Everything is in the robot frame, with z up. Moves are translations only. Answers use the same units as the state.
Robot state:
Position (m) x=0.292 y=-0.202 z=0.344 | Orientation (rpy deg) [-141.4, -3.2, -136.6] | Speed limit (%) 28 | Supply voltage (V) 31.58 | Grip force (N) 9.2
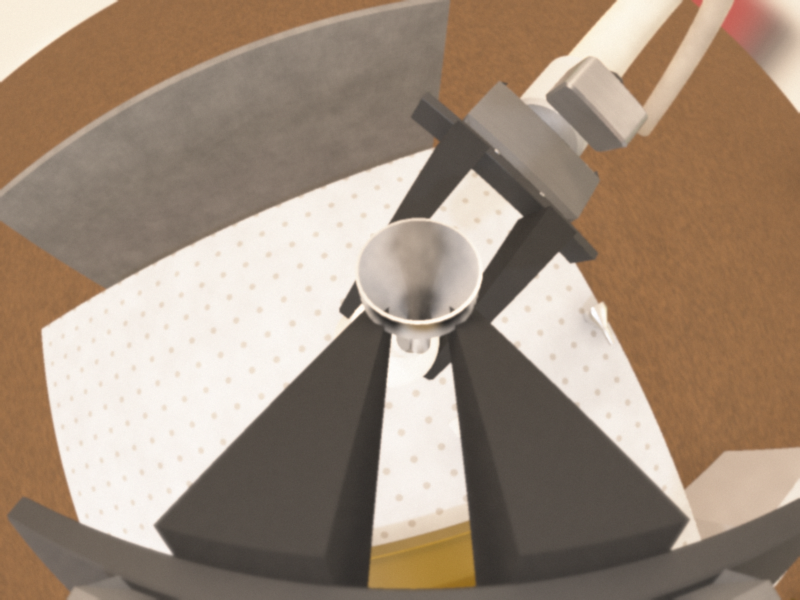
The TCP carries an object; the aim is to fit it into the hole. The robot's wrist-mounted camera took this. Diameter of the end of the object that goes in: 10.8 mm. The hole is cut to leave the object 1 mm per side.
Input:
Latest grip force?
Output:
9.2 N
